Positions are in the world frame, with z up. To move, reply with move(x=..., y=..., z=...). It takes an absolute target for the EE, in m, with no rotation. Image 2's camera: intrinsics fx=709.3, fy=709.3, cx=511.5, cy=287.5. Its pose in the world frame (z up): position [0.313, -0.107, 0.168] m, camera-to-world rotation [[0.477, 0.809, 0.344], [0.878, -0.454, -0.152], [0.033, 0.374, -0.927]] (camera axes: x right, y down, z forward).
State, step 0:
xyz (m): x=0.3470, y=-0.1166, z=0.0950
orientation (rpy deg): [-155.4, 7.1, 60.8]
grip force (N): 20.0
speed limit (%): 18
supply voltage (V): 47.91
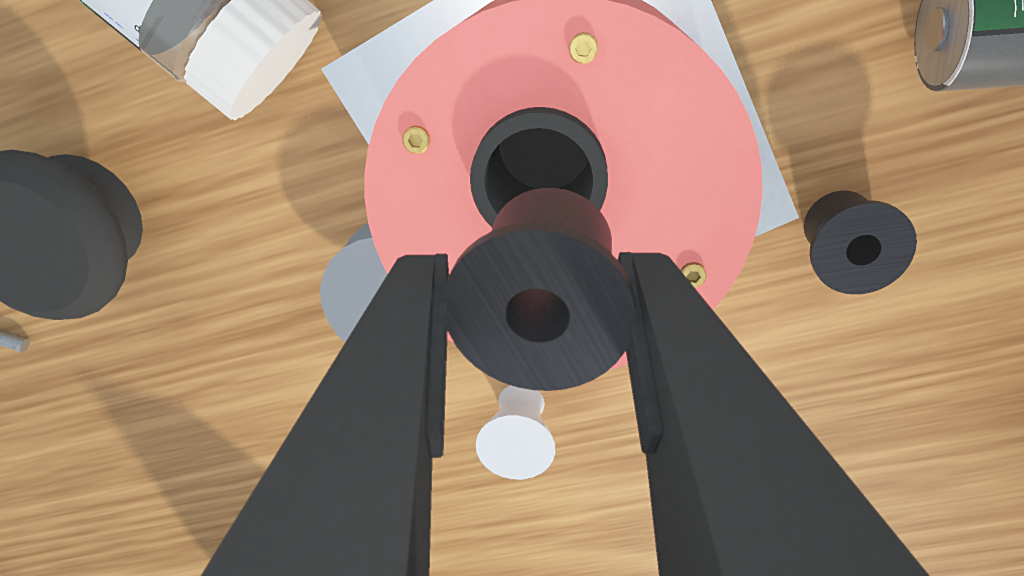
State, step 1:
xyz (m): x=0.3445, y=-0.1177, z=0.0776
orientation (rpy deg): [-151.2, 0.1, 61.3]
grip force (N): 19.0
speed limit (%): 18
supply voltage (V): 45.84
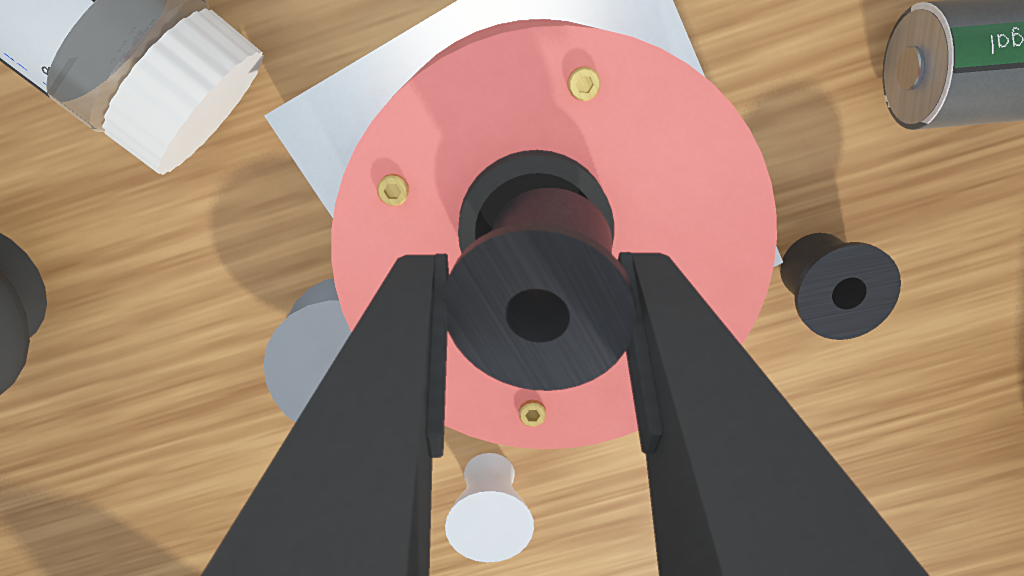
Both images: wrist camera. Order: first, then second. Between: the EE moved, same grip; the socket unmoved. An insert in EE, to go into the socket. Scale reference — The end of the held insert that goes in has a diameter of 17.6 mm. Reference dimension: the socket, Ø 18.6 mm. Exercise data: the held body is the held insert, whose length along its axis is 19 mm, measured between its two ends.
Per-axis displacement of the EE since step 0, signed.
x=-0.0025, y=-0.0011, z=-0.0174
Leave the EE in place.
move(x=0.3445, y=-0.1177, z=0.0776)
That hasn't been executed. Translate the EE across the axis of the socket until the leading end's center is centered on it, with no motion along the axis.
move(x=0.3435, y=-0.1193, z=0.0776)
